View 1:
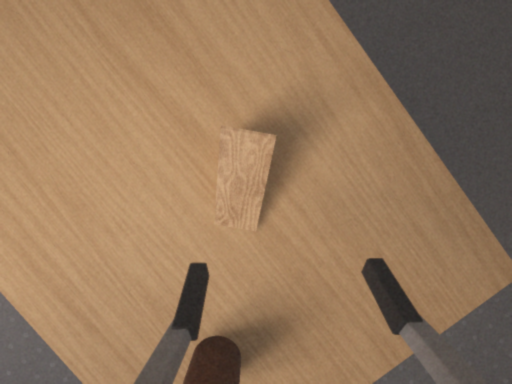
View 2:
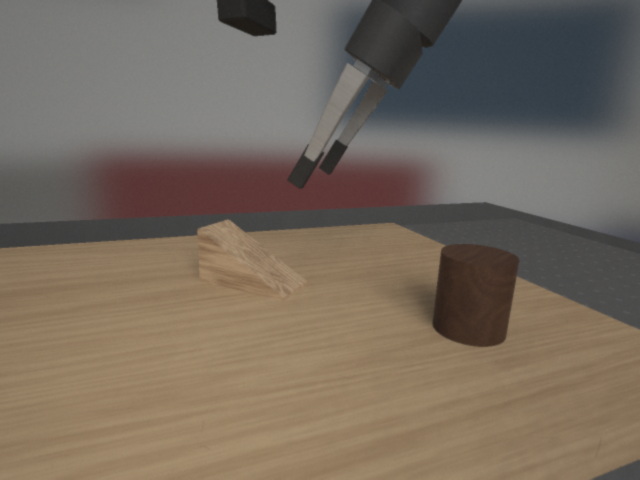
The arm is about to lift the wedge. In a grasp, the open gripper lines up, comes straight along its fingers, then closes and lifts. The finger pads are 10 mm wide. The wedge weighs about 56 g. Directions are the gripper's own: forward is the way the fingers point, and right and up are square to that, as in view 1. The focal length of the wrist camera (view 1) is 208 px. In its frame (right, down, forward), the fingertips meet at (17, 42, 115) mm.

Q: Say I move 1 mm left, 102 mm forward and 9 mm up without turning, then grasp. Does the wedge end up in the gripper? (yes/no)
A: no

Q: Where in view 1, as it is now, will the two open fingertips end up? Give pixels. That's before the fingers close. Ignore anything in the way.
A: (224, 169) and (315, 167)

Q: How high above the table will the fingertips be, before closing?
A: 11 mm

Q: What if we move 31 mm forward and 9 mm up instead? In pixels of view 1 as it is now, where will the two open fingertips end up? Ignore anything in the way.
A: (214, 219) and (344, 216)

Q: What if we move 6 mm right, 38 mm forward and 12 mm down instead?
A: (227, 234) and (343, 231)

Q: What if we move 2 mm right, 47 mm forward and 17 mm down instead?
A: (224, 230) and (333, 228)
